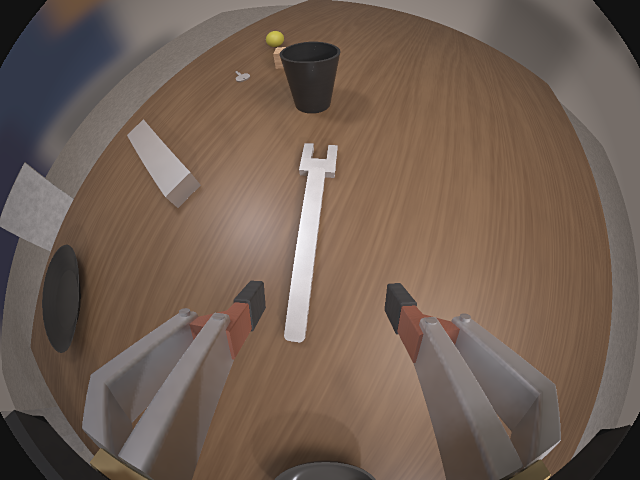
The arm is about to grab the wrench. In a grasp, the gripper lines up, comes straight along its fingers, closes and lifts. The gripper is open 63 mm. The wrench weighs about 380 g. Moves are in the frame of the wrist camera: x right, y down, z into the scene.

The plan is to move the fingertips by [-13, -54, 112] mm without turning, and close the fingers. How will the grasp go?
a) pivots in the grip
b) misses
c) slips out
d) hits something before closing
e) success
e
